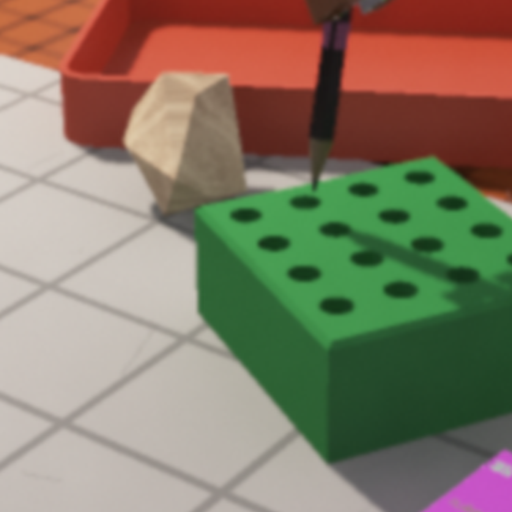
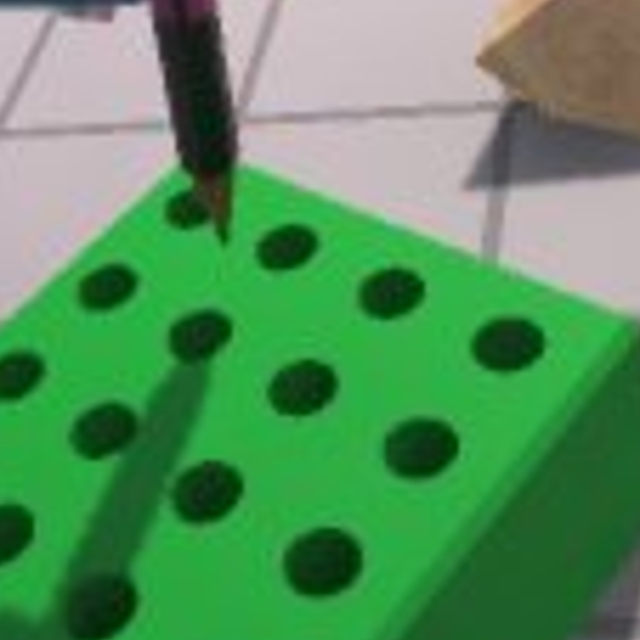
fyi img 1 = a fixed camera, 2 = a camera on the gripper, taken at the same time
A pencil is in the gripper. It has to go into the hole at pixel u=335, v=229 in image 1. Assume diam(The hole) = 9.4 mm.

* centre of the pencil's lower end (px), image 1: (313, 191)
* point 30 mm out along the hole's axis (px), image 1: (336, 131)
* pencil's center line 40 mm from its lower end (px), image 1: (332, 55)
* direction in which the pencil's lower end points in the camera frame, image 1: [-0.11, 0.93, 0.35]
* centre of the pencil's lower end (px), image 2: (225, 243)
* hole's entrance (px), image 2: (198, 335)
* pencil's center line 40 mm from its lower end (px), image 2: (186, 21)
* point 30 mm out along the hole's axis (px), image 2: (135, 172)
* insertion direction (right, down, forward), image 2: [0.26, 0.80, 0.54]
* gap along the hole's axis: 8 mm
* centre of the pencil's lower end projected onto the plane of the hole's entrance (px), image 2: (239, 282)
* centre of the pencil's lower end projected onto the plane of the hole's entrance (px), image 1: (313, 215)
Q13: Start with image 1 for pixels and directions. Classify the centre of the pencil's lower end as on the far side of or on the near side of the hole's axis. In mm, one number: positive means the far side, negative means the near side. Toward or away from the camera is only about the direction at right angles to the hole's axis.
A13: +8
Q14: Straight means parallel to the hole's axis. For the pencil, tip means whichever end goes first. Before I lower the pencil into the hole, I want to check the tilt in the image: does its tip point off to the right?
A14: No
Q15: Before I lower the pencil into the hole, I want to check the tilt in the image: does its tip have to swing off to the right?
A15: Yes
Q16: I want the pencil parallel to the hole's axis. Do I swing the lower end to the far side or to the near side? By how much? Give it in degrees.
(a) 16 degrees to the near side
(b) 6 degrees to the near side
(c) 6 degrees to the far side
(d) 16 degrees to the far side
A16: c
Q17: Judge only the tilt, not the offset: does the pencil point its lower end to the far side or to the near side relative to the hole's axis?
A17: near side
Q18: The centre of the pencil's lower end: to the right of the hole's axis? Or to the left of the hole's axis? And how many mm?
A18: left, 6 mm
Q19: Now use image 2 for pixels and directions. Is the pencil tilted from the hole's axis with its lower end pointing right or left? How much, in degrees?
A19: left, 7 degrees
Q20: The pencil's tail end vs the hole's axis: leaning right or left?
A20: right
